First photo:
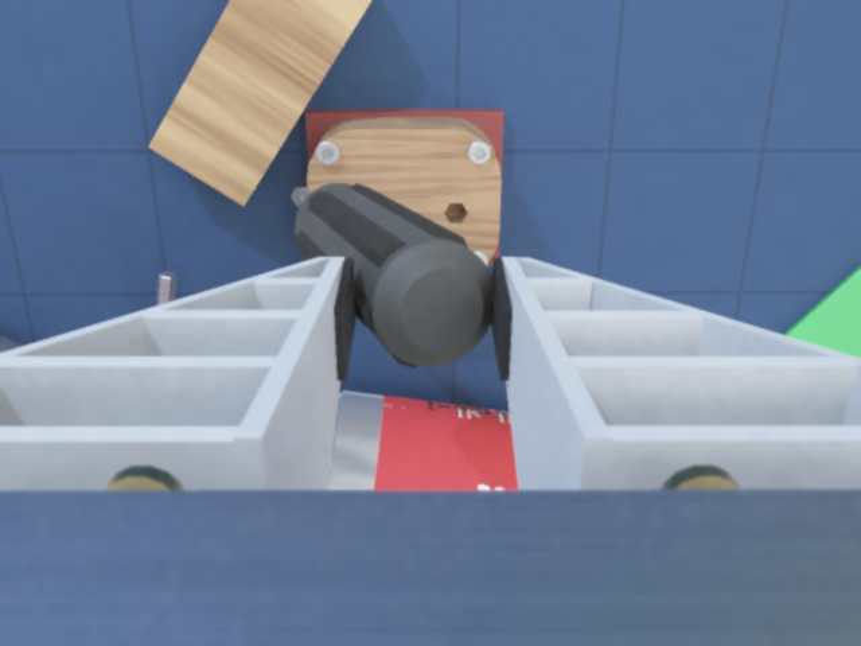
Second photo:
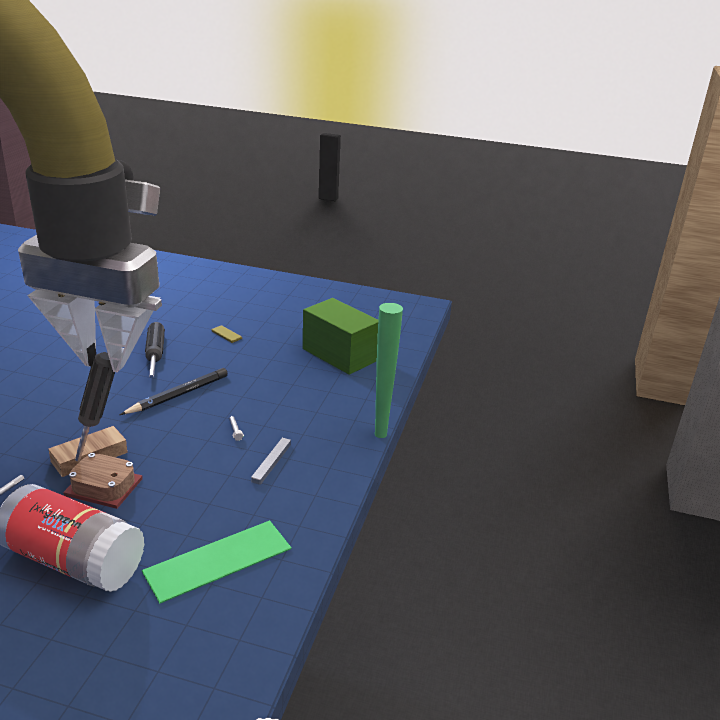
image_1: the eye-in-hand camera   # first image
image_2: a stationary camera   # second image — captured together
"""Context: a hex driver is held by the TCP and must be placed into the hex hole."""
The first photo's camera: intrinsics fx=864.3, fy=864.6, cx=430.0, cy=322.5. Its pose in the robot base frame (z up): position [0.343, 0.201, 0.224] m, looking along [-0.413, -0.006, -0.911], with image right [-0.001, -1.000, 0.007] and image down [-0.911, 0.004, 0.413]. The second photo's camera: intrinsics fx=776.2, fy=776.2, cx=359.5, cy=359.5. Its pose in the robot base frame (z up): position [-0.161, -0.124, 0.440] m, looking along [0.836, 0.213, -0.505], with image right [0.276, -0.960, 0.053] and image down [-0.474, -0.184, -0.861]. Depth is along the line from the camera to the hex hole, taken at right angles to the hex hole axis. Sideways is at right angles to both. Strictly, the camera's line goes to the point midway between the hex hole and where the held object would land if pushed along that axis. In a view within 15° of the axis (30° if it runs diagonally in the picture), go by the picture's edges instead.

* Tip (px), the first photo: x=300, y=196
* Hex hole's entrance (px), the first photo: x=455, y=213
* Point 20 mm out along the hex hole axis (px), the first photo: x=459, y=240
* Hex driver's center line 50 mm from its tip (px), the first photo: x=345, y=232
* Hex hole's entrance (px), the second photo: x=114, y=474
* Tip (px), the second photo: x=77, y=459
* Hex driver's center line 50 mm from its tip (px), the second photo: x=90, y=413
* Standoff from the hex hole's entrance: 0.0019 m
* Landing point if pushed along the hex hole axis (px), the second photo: x=77, y=461
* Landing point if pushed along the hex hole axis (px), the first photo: x=301, y=194
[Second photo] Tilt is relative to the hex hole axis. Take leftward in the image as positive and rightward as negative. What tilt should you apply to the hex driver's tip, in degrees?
-18.5°
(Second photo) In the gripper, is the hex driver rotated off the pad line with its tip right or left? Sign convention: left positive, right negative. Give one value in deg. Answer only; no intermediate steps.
17.4
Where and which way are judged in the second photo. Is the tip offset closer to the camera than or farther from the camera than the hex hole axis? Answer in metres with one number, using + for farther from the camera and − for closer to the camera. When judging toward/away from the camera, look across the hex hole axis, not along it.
0.0269
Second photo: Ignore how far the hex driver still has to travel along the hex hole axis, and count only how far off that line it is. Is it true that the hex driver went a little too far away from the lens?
Yes
